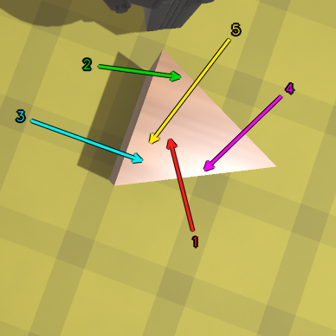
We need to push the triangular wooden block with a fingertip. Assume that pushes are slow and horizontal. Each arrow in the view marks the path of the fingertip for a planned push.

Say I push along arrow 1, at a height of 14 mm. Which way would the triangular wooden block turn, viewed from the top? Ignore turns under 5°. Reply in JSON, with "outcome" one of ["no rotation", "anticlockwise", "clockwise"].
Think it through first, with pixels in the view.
The push goes from (192, 230) to (170, 140).
In the view, it goes mostly up.
The center of mass is at (173, 136).
The push's line passes through the center of mass.
Pushing up, through the center of mass, slides it with almost no turn.
Answer: {"outcome": "no rotation"}
